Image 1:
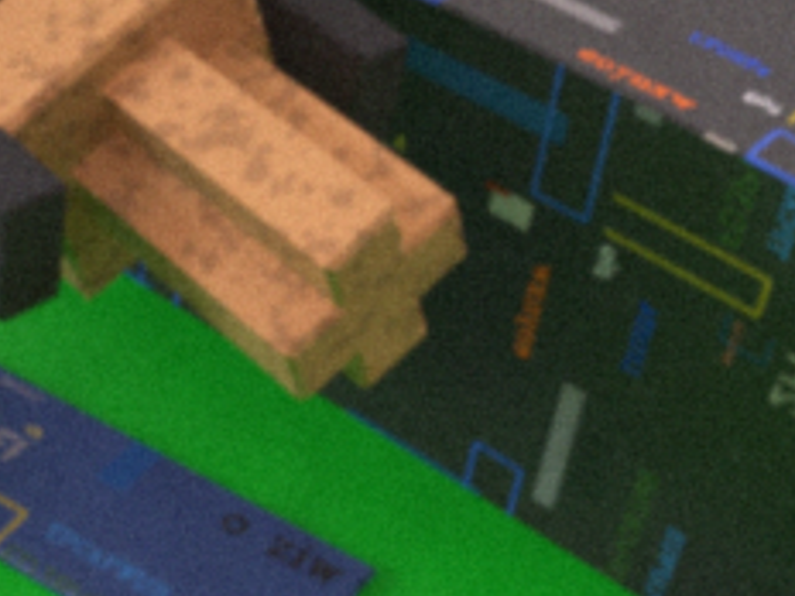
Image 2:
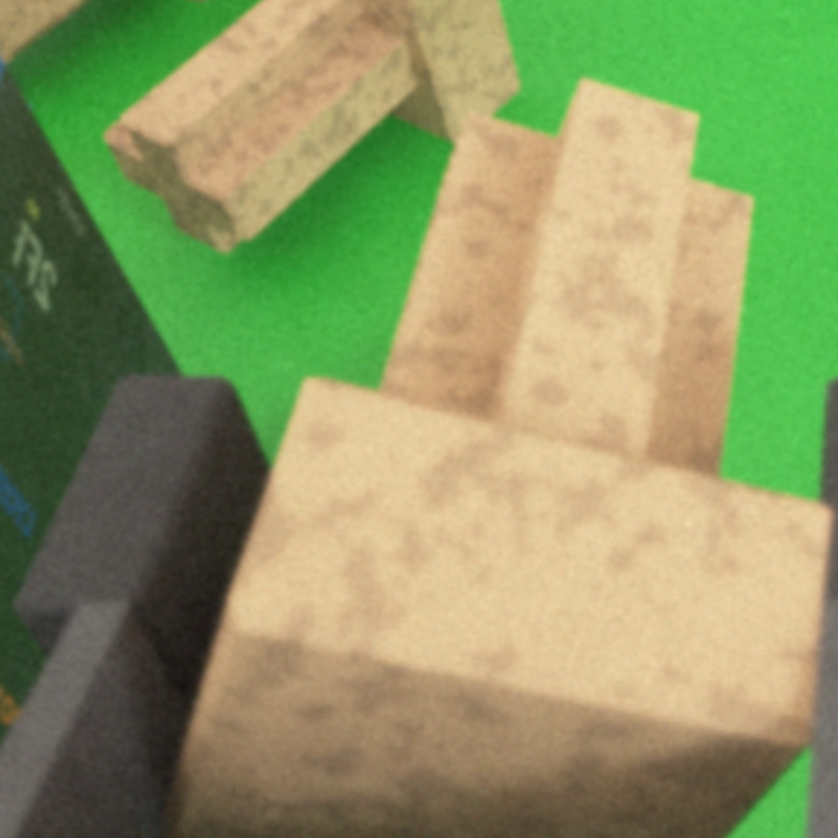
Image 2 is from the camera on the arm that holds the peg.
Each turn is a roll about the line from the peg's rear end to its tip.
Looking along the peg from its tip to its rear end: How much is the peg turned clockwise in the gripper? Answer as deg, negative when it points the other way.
-24
